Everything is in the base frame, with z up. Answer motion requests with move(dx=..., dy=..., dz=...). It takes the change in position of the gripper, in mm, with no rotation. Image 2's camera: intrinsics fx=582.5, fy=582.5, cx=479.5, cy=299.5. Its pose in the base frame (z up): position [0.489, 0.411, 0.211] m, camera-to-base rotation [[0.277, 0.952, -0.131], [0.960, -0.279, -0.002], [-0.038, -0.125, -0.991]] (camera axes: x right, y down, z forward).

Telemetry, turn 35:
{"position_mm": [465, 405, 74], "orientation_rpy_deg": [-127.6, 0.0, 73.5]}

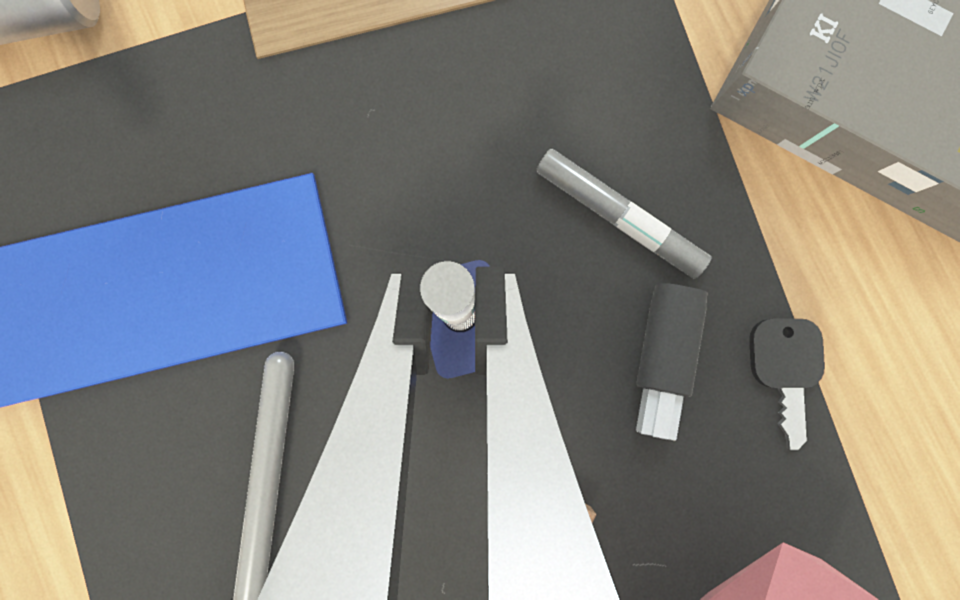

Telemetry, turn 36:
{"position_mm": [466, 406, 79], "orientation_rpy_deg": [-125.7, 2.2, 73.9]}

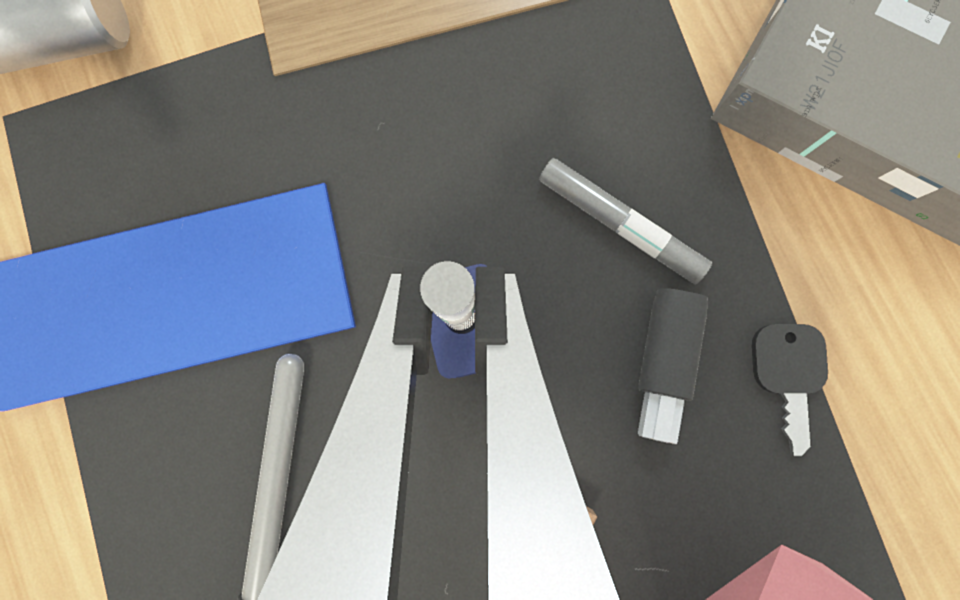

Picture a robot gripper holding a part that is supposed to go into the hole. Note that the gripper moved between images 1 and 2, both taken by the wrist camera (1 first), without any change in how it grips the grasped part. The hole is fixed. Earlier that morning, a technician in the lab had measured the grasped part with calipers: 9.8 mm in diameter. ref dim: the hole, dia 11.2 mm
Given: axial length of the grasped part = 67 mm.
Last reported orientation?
[-125.7, 2.2, 73.9]
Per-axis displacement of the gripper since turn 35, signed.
[1, 1, 5]
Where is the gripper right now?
[466, 406, 79]
